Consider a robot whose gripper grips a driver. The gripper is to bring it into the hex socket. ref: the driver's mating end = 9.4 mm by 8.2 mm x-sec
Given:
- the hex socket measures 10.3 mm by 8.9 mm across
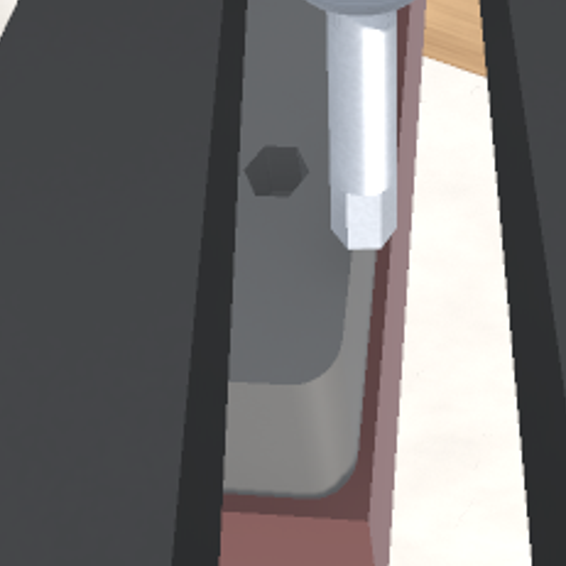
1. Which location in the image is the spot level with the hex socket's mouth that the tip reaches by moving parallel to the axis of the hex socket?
[365, 243]
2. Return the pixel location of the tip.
[364, 231]
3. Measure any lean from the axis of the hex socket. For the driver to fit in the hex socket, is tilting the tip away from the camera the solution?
Yes
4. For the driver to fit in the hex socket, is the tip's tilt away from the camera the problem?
No
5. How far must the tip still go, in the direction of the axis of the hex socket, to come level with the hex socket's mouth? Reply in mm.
3.0 mm
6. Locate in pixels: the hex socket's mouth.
[276, 171]
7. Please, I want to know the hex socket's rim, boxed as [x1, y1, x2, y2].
[245, 146, 307, 196]
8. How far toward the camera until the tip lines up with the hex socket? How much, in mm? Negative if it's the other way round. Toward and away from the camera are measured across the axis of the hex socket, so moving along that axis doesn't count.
-14.8
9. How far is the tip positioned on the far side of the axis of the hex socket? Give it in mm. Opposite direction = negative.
-14.8
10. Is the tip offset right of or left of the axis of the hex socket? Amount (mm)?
right, 11.6 mm
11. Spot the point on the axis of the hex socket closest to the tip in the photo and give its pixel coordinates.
[274, 158]
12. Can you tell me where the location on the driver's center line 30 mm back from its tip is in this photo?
[361, 49]
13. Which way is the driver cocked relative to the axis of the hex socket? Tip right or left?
left
